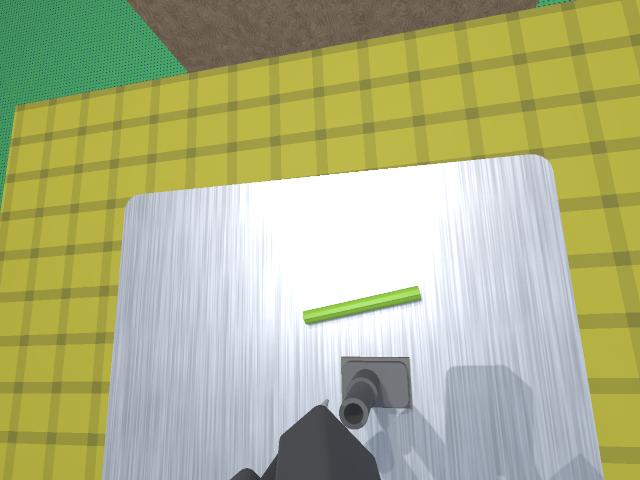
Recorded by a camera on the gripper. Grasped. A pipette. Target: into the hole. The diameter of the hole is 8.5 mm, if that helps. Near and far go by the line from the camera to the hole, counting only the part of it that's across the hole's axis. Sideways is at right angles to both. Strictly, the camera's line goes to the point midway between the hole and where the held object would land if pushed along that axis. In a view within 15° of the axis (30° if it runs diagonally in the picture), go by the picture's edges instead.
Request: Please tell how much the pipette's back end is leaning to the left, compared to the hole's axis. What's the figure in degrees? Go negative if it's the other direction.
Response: -2

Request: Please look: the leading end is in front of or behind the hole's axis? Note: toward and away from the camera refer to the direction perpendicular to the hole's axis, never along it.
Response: in front
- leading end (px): (327, 400)
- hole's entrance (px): (353, 413)
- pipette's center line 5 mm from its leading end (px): (325, 403)
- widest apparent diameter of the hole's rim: 22 px
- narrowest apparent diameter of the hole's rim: 19 px
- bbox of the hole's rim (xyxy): [343, 403, 363, 424]
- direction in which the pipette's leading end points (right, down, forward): [0.17, 0.18, 0.97]
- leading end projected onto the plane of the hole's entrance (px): (331, 394)
